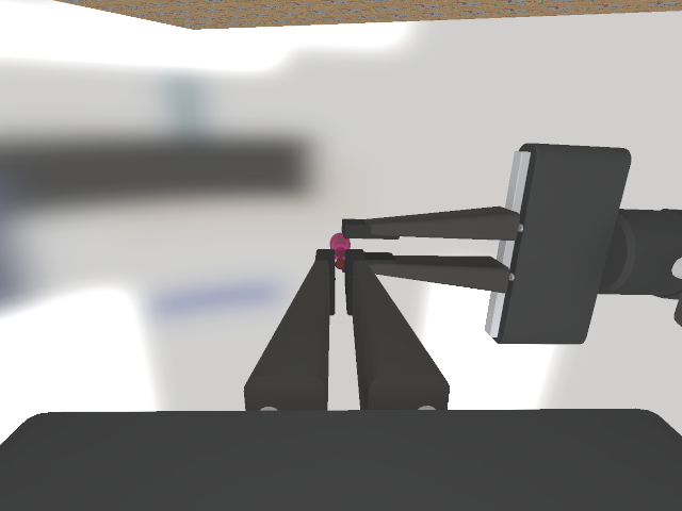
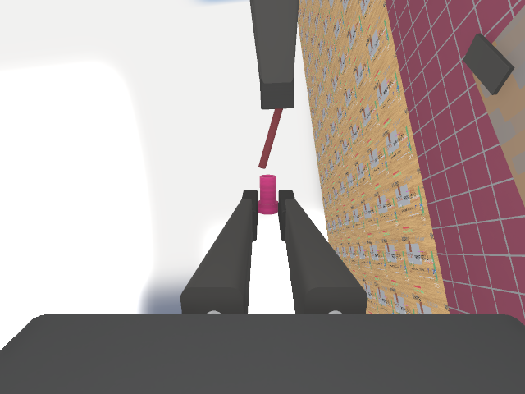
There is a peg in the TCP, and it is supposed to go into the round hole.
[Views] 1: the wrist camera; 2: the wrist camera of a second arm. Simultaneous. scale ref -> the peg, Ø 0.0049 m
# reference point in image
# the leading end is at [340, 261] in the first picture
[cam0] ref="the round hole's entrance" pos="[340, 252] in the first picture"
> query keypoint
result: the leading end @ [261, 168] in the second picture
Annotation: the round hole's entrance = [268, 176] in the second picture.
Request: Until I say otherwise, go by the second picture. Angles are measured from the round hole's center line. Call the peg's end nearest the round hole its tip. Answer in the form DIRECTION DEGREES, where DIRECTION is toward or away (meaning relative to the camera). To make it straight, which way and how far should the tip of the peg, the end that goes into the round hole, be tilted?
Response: away 2
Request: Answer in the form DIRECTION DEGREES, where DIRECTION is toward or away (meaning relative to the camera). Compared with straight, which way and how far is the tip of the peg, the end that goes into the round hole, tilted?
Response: toward 2
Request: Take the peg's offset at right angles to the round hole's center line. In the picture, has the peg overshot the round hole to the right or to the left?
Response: It has overshot to the left.
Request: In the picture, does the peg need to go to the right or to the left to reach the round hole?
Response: It needs to go to the right.
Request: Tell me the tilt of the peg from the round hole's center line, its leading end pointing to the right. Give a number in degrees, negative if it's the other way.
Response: -16
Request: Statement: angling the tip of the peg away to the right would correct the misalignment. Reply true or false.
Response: true
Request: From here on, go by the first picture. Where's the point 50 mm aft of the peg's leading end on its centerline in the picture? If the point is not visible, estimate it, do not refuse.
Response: [340, 264]
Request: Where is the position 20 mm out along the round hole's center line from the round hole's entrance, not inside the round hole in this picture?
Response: [341, 262]
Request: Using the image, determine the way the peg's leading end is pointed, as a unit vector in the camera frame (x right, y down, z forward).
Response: [0.00, 0.00, 1.00]
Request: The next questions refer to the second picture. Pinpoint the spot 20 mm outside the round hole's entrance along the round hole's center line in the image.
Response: [268, 144]
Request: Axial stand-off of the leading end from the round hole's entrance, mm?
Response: 5.3 mm
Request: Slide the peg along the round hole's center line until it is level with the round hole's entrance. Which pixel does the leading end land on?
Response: [261, 176]
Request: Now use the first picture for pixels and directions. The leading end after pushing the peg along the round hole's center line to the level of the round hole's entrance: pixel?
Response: [340, 258]
